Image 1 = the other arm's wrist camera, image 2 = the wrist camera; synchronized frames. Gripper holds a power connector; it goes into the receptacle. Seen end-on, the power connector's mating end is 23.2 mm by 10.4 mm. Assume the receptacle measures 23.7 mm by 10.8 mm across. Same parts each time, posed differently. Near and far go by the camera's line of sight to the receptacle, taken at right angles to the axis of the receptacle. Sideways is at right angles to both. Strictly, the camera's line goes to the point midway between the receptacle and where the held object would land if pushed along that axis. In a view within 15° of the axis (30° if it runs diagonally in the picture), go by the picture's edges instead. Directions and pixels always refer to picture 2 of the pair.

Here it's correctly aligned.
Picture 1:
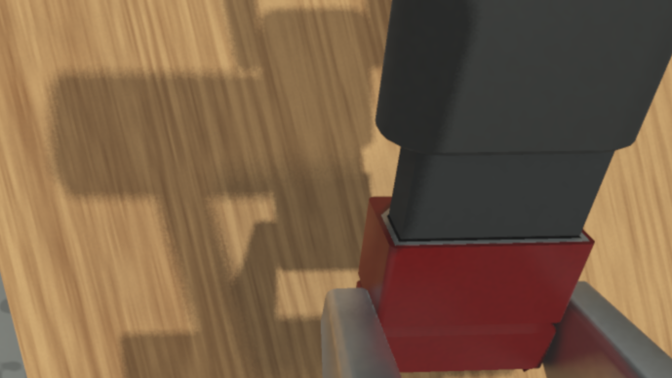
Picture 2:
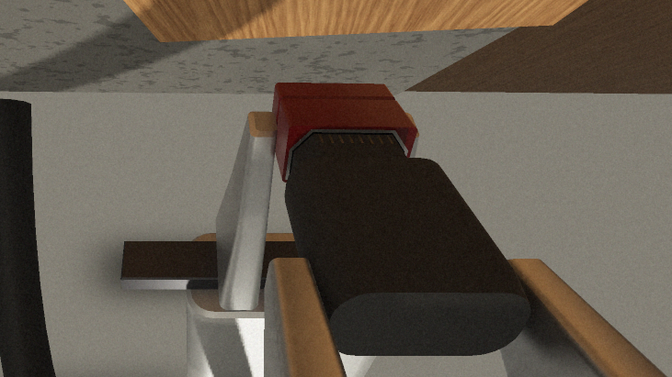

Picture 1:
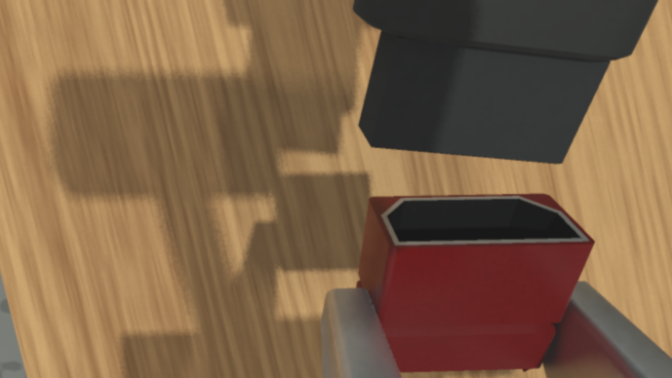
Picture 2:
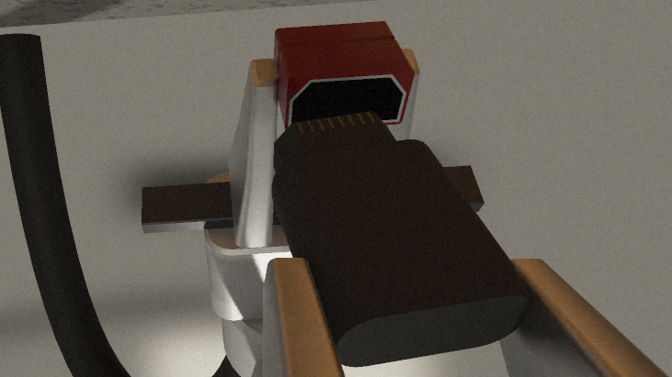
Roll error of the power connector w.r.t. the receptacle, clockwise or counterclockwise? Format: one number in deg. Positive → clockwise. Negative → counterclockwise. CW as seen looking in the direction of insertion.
-1
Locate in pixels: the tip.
(329, 137)
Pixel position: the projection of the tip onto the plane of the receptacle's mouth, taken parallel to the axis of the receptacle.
(319, 105)
